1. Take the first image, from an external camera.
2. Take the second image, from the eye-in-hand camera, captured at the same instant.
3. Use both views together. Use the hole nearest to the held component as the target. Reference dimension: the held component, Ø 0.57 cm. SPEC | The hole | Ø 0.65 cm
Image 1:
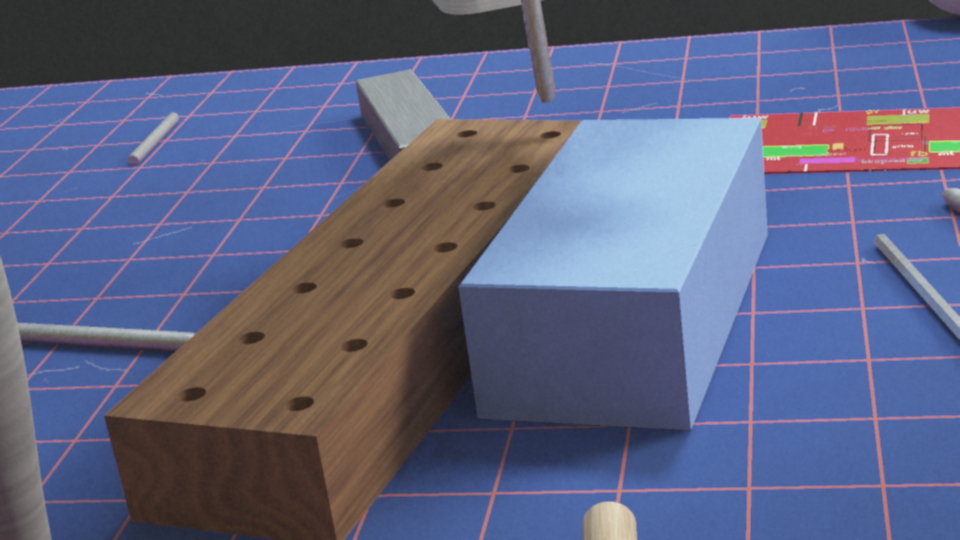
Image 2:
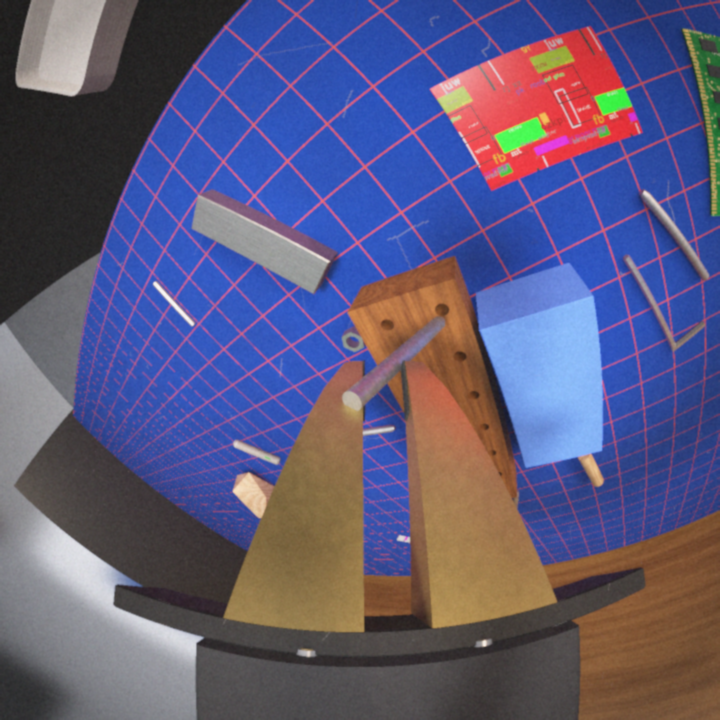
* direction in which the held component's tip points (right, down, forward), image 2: [0.52, -0.39, 0.76]
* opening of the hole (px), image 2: x=442, y=309
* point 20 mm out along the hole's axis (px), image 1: x=543, y=72
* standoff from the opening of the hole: 10 mm
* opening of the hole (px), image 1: x=550, y=134
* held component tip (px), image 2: x=441, y=320

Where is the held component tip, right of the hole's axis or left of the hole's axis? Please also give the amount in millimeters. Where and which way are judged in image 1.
0 mm
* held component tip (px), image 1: x=547, y=102
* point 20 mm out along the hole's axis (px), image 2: x=439, y=334
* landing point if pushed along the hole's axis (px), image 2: x=442, y=308

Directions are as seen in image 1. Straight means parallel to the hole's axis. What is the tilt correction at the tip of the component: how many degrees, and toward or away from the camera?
21° away from the camera

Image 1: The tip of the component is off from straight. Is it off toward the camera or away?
toward

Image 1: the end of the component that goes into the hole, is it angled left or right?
right

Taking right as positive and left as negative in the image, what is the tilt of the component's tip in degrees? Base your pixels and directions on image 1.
3°
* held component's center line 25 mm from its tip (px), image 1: x=533, y=20
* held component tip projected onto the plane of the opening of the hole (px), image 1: x=551, y=134
